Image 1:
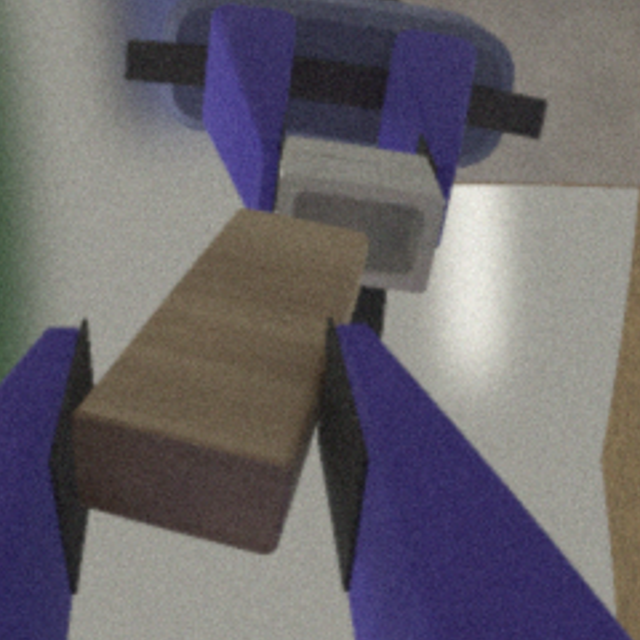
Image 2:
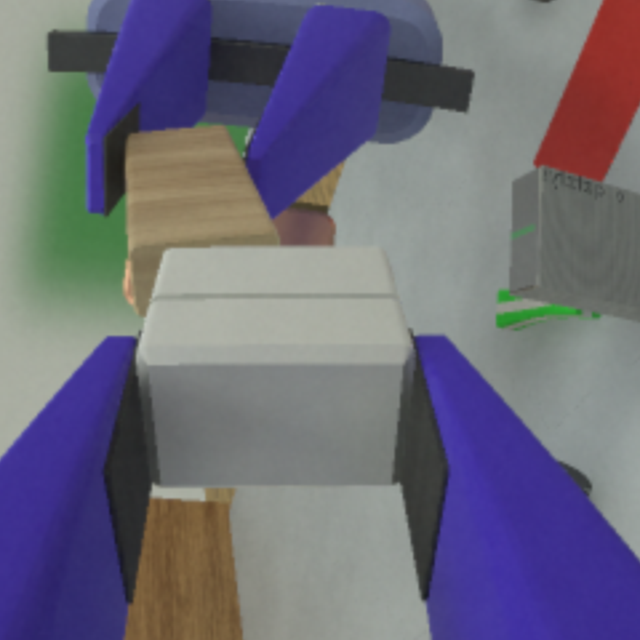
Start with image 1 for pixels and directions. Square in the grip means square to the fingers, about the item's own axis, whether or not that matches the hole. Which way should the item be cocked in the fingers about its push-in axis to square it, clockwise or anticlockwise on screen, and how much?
anticlockwise, 6°
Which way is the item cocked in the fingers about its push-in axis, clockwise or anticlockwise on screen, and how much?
clockwise, 6°
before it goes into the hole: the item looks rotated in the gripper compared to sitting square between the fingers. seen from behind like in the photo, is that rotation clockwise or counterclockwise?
clockwise
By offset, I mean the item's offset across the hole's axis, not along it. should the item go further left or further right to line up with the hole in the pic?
further right
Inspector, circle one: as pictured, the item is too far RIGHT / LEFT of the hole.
Left
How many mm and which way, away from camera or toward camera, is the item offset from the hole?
1.7 mm toward the camera.
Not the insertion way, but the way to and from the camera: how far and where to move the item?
1.7 mm farther from the camera
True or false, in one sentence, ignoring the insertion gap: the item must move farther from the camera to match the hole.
True, it must move farther from the camera.
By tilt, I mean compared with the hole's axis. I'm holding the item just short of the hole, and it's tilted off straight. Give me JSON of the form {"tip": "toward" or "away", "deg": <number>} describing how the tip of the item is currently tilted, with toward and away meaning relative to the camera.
{"tip": "away", "deg": 3}
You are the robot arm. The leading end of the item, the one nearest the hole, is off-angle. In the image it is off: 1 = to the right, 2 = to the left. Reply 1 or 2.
1
